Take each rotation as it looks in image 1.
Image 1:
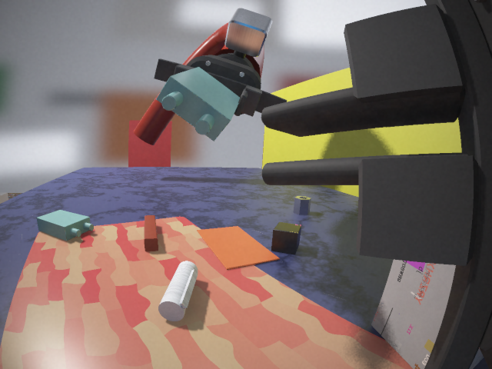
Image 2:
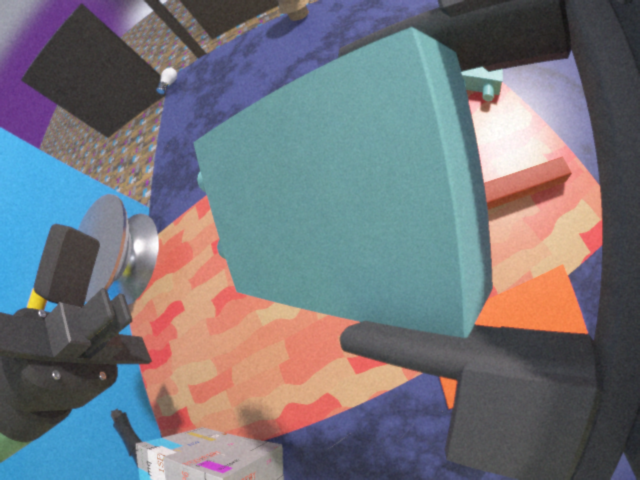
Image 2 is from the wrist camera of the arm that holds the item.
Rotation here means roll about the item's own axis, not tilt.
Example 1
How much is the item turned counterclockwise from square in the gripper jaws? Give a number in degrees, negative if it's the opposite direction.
-19

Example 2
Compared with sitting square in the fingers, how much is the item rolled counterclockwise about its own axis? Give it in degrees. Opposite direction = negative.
-19

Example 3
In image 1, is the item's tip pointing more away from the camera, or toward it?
Toward
